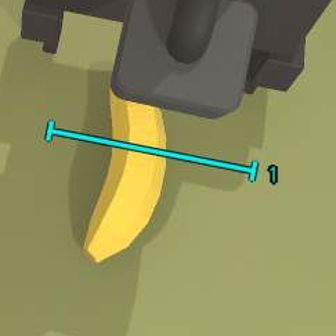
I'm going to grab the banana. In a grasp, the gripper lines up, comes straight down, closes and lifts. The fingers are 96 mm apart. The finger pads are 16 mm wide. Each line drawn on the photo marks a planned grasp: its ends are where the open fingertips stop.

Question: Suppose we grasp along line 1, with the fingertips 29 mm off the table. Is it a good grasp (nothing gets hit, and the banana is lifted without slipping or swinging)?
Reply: No
